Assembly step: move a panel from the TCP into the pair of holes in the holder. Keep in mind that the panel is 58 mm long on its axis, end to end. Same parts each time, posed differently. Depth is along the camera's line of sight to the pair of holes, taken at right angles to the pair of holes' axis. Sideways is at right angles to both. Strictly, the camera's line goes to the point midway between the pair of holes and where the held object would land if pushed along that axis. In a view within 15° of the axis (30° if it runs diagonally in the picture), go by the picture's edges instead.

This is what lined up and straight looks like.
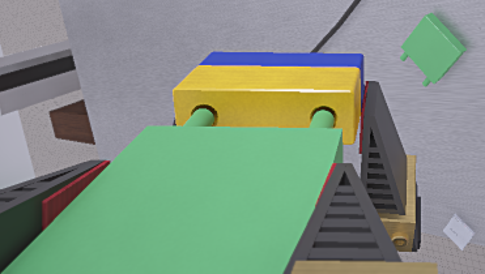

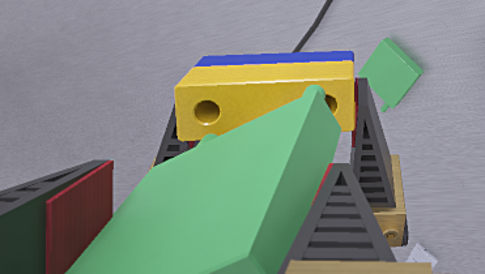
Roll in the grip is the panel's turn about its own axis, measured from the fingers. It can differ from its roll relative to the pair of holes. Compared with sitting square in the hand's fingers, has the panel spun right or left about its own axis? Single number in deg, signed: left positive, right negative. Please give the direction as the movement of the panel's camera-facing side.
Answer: +28
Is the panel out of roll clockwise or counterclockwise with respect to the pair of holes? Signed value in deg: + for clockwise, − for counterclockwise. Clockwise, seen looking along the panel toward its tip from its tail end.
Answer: -28
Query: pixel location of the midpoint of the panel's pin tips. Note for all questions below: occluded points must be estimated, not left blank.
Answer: (263, 117)
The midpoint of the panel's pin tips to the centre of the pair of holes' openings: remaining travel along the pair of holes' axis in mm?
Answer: 5.2 mm
